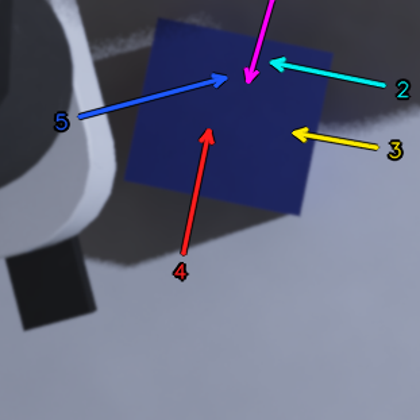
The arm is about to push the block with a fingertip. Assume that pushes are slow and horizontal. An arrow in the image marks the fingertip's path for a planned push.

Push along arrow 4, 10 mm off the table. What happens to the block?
It slides, and turns clockwise by about 20° (seen from above).
